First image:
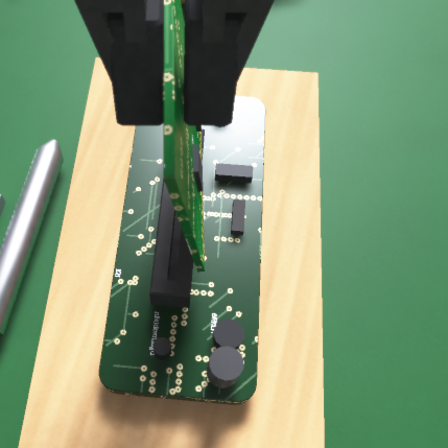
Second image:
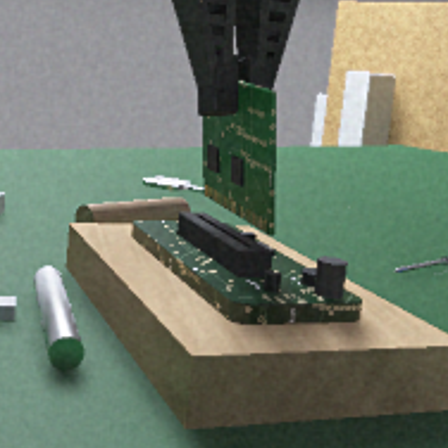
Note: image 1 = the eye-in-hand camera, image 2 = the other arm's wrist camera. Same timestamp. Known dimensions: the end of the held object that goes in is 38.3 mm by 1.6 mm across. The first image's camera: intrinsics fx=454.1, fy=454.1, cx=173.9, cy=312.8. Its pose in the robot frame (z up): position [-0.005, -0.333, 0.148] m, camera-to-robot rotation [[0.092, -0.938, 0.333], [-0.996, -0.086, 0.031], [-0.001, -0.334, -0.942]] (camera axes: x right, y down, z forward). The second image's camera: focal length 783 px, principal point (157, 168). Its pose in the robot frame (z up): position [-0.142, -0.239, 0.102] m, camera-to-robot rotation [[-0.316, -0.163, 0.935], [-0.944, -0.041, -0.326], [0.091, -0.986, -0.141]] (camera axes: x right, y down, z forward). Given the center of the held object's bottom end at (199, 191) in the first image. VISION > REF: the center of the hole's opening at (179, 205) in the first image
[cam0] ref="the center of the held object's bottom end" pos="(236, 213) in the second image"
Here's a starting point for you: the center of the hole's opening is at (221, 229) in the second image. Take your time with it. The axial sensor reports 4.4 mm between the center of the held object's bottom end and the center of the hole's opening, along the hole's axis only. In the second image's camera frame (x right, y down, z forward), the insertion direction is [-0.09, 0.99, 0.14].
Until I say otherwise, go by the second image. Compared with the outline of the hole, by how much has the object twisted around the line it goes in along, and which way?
Anticlockwise, 5°.
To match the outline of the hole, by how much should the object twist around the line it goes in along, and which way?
Clockwise, 5°.
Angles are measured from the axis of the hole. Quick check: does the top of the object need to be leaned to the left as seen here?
No.
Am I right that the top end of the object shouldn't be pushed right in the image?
No
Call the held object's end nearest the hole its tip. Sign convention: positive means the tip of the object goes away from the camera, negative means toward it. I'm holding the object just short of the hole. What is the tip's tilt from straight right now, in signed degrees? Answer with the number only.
9
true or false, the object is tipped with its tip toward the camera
false
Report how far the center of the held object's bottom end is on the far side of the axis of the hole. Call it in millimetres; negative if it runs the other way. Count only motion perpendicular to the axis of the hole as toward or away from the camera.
2.8
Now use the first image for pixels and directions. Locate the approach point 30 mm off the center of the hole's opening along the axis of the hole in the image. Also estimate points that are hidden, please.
(180, 107)
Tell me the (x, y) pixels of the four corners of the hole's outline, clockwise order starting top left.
(182, 137), (189, 138), (175, 280), (166, 280)
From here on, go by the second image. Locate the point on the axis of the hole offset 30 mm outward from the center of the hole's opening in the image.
(232, 123)
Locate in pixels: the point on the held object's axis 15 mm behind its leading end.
(236, 163)
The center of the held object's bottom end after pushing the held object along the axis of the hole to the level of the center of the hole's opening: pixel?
(234, 229)
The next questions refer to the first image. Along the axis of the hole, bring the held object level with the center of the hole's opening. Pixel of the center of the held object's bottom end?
(198, 202)
